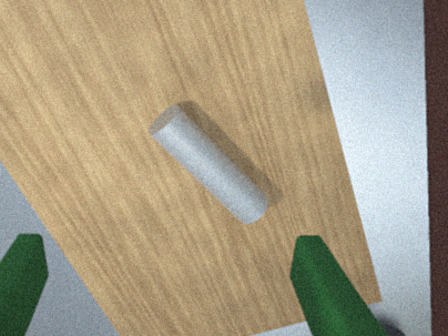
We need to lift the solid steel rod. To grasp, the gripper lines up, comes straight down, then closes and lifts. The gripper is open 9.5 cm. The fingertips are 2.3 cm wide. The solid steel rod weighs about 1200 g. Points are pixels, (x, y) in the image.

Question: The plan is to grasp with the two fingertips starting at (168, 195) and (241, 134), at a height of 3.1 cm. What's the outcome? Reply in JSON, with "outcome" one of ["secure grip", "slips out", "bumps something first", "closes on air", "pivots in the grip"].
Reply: {"outcome": "slips out"}
